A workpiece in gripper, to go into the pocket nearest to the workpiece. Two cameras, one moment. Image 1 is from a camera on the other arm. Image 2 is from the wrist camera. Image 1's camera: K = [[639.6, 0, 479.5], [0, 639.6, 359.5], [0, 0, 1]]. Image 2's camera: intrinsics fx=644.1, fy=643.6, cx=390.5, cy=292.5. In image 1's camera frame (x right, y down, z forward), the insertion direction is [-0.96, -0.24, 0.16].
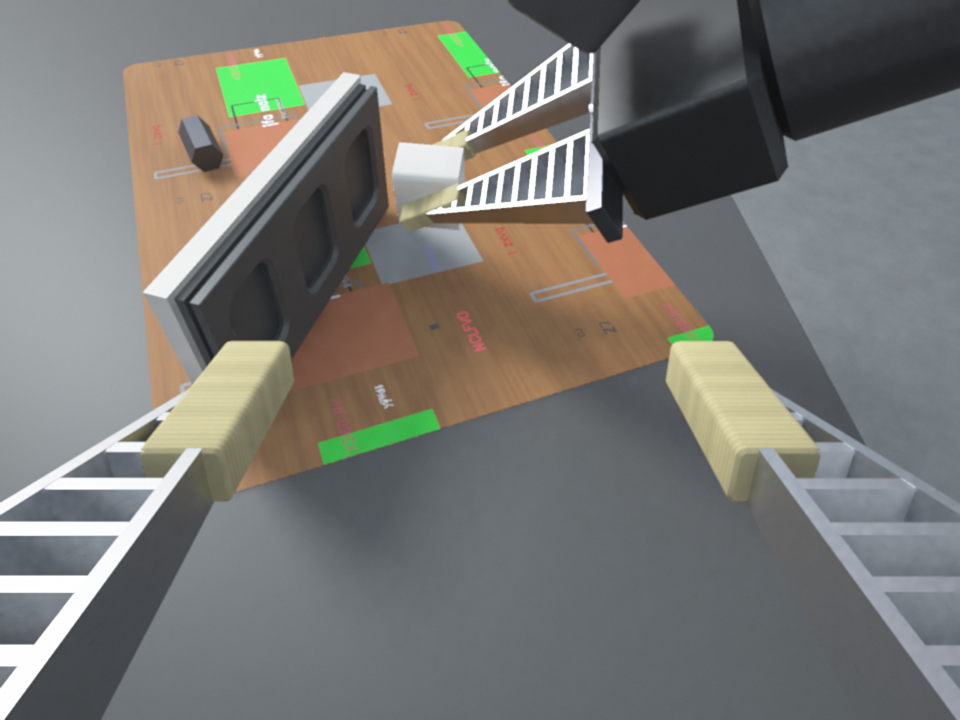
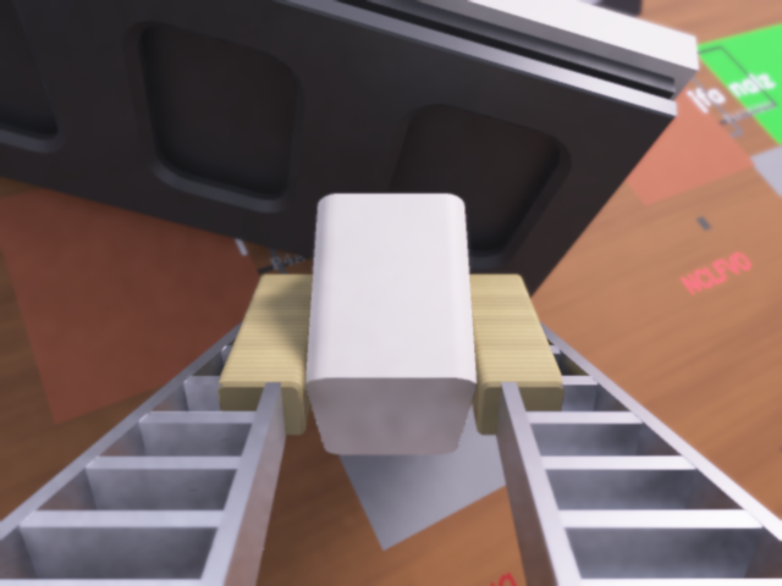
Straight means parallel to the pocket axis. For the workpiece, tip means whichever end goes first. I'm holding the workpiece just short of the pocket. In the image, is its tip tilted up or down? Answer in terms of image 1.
Down
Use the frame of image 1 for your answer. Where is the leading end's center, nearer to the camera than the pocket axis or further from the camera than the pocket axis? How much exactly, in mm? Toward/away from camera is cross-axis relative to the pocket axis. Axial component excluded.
nearer, 14.5 mm
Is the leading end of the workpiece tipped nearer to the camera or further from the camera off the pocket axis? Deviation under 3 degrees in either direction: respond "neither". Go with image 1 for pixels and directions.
nearer
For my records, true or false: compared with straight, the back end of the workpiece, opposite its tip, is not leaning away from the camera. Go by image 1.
False
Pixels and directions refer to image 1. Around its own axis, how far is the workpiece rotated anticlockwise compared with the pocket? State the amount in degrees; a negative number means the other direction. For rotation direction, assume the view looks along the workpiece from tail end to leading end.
11
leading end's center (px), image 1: (399, 185)
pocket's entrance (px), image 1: (363, 177)
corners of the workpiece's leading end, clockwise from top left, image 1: (400, 139), (407, 193), (399, 227), (391, 175)
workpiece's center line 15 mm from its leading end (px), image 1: (433, 188)
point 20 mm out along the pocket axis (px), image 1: (403, 185)
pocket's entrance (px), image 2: (460, 198)
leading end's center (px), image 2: (390, 257)
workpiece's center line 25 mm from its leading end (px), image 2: (390, 405)
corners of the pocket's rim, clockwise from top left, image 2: (415, 104), (572, 149), (494, 269), (374, 237)
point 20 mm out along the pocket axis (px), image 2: (446, 284)
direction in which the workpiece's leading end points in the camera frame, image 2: [0.00, -0.87, 0.50]
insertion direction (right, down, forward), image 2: [0.18, -0.84, 0.52]
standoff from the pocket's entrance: 23.6 mm
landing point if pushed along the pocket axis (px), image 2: (414, 151)
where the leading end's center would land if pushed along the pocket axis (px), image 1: (350, 174)
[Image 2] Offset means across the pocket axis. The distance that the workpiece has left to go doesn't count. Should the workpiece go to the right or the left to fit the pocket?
It should go to the right.
